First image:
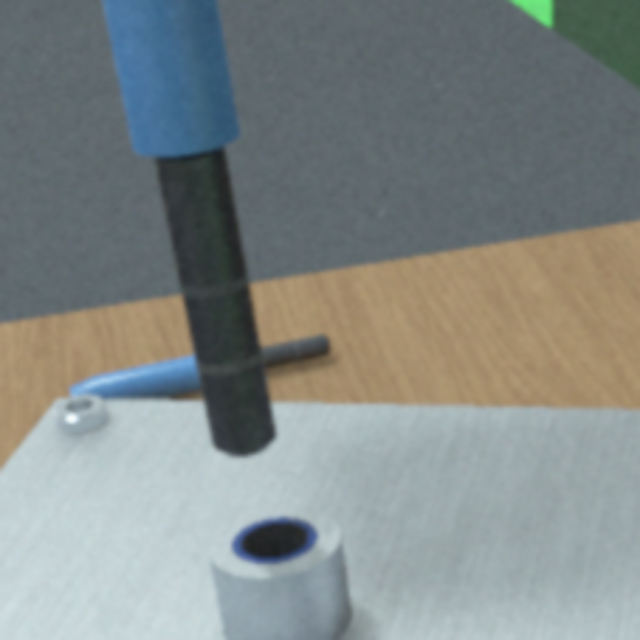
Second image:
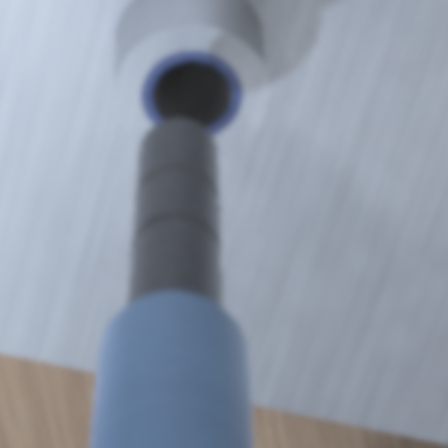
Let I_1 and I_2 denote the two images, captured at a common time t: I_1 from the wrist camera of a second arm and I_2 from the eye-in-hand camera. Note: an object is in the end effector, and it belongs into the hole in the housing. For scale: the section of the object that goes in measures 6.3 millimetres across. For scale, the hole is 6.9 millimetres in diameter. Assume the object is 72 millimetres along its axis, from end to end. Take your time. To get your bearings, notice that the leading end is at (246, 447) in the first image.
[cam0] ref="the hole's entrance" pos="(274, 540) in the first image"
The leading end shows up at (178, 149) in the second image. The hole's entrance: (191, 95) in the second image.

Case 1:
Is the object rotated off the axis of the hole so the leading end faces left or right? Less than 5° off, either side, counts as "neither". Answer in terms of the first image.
neither
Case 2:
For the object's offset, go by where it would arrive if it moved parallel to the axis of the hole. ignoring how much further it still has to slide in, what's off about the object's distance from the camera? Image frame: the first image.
it's too far
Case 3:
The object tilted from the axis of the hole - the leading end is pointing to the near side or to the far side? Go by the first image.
near side
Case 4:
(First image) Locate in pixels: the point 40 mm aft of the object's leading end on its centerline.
(165, 25)
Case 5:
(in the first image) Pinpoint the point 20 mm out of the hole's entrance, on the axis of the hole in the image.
(245, 361)
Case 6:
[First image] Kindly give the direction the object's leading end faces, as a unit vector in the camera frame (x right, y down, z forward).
[0.10, 0.88, 0.47]
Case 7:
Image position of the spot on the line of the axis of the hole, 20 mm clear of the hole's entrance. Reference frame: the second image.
(199, 226)
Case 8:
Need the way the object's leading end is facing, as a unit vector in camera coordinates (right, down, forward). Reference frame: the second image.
[0.04, -0.32, 0.95]
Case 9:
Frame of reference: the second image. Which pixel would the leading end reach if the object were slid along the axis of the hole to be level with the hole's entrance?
(175, 86)
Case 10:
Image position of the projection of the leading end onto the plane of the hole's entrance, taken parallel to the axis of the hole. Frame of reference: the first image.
(261, 537)
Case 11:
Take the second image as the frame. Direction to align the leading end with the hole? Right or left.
right
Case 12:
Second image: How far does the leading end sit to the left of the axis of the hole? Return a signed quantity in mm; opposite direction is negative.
1
